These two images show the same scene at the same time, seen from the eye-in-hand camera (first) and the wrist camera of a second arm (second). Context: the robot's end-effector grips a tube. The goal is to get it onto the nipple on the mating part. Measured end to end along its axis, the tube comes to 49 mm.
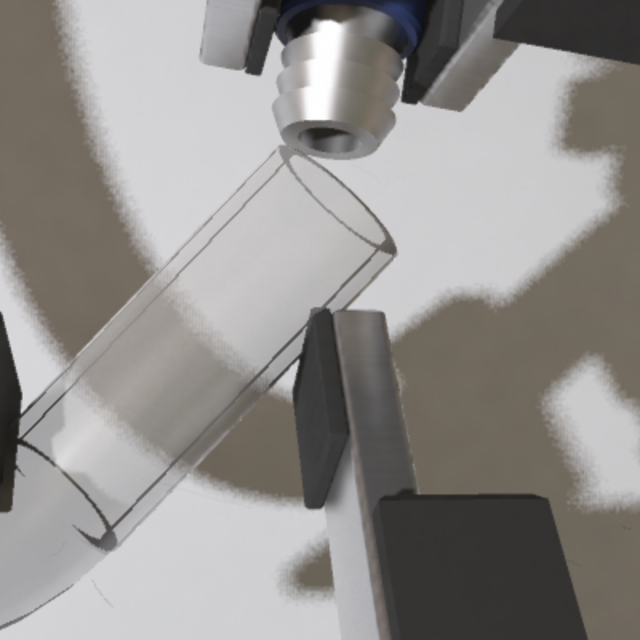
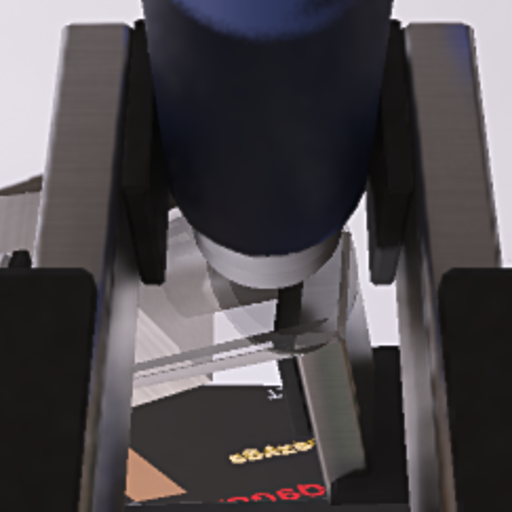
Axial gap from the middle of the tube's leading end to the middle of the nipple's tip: 7.5 mm
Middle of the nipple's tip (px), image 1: [329, 140]
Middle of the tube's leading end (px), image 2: [286, 260]
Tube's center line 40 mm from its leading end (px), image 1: [111, 436]
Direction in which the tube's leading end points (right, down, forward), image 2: [0.54, -0.35, -0.77]
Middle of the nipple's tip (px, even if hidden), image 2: [267, 230]
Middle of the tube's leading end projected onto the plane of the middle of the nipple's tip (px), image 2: [287, 230]
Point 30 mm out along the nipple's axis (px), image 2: [267, 334]
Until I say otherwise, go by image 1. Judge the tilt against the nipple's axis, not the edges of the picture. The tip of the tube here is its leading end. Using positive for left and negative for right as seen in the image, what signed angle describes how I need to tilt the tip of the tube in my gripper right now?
34°
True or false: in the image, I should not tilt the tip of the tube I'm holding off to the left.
False
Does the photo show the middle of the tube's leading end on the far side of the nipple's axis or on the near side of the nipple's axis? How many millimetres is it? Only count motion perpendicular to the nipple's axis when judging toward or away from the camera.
Far side, 0.3 mm
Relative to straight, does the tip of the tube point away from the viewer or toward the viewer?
toward
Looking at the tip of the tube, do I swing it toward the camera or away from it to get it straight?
Away
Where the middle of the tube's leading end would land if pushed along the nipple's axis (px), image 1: [345, 143]
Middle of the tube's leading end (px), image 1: [336, 200]
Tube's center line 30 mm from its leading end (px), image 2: [157, 301]
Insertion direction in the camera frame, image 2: [0.00, -0.59, -0.81]
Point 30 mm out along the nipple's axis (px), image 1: [291, 376]
